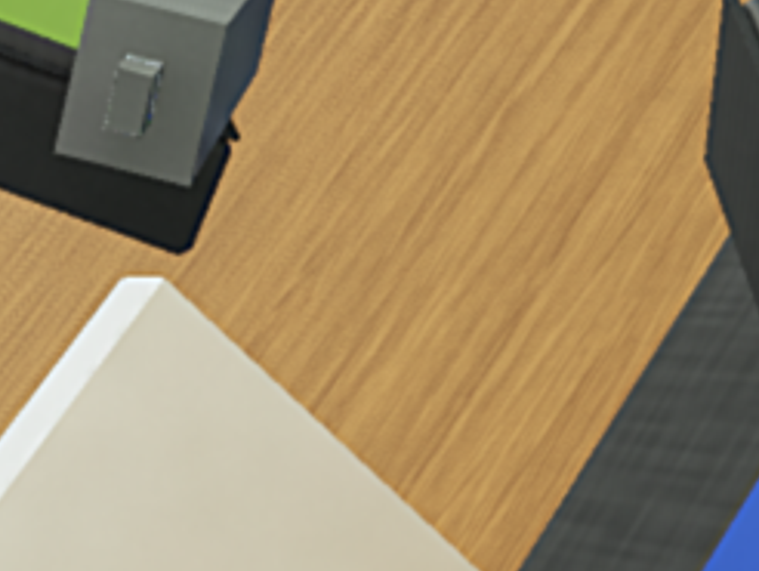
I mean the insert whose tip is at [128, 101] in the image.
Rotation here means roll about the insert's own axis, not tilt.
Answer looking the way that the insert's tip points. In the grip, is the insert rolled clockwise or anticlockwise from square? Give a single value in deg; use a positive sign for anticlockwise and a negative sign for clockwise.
-9
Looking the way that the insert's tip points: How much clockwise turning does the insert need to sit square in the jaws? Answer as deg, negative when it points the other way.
-9
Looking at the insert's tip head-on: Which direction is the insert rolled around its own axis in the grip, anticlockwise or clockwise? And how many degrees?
Anticlockwise, 9°
